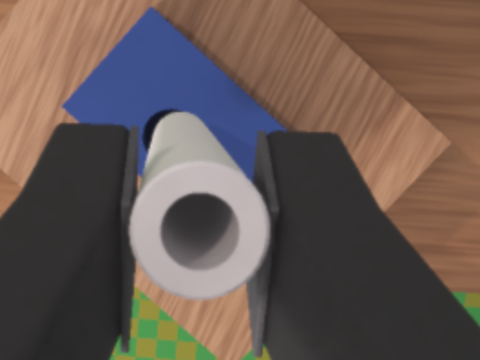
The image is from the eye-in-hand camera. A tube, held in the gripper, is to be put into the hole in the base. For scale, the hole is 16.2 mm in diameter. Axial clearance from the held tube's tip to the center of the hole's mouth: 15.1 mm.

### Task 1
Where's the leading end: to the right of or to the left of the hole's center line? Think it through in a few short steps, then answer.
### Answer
Leading end at (180, 139), hole at (170, 136)
Gap along the axis ≈ 15.1 mm
Pushed straight in, it lands at (180, 131)
Its miss has a component of 9.8 px right
Scale that way ≈ 3.49 px/mm
Offset = 9.8 / 3.49 = 2.8 mm
=> right

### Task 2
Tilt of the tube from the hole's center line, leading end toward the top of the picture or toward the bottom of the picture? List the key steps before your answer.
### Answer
Leading end at (180, 139)
50 mm back along its center line: (184, 156)
If it were straight, that would be at (183, 173)
The difference has a component of 17.7 px toward the top of the picture
At about 4.66 px/mm, that's 17.7 / 4.66 = 3.8 mm
Its back end leans asin(3.8 / 50) = 4° that way, so its leading end points toward the bottom of the picture
=> down
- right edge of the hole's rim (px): (198, 136)
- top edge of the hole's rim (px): (170, 109)
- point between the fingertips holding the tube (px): (193, 199)
